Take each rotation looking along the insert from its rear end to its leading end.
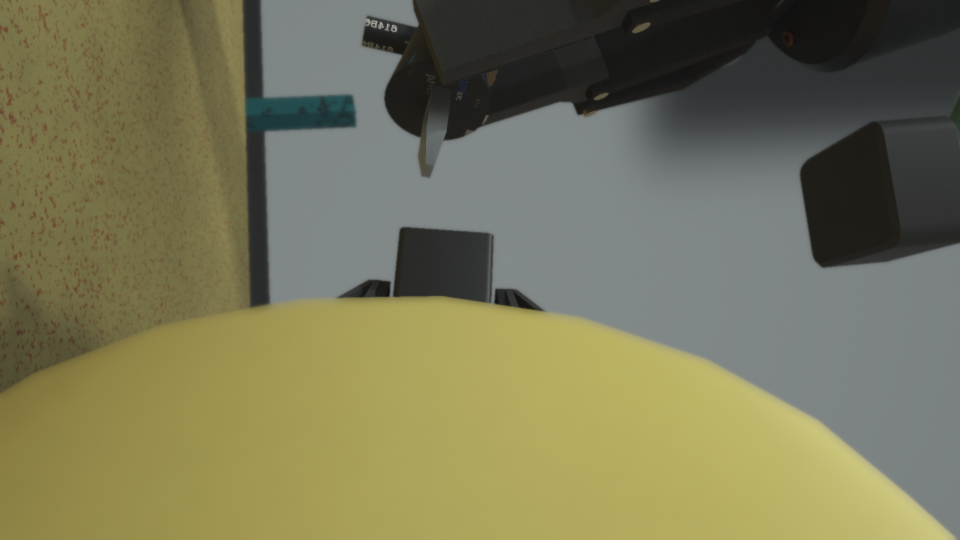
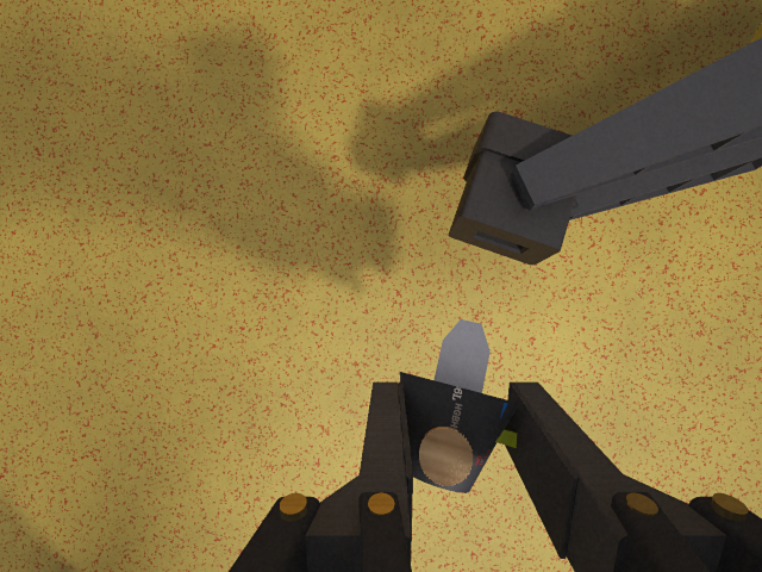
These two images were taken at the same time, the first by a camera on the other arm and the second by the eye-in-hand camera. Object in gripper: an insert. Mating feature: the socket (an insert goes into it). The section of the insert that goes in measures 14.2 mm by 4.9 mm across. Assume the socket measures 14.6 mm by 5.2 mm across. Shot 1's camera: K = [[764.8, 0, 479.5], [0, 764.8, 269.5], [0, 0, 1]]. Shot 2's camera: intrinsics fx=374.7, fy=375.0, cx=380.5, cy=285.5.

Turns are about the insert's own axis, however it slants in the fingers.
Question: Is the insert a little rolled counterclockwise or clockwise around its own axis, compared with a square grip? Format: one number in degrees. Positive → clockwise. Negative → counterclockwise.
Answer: -8
